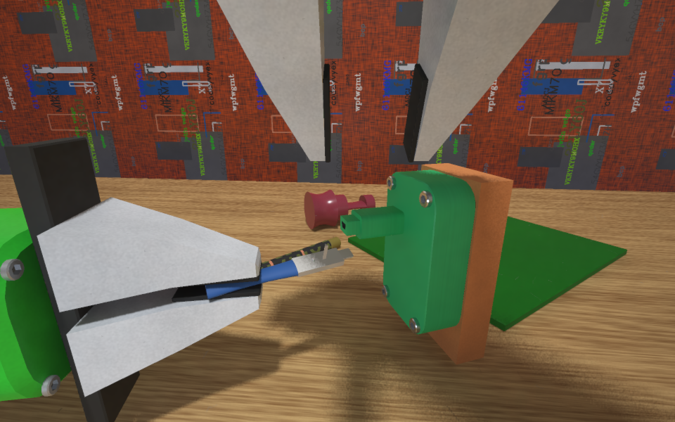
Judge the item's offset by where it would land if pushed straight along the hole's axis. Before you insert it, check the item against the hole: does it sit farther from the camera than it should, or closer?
Closer
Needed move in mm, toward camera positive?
-14 mm
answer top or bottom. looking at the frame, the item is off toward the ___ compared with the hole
bottom
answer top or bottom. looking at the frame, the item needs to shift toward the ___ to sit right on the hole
top
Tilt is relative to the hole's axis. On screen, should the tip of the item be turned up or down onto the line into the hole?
down
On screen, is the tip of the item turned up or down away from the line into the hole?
up
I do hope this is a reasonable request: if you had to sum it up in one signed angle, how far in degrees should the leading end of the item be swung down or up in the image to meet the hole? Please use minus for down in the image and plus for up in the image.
-5.3°
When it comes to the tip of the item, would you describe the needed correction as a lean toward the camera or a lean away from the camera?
Toward
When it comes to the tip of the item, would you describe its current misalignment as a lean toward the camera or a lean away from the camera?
Away
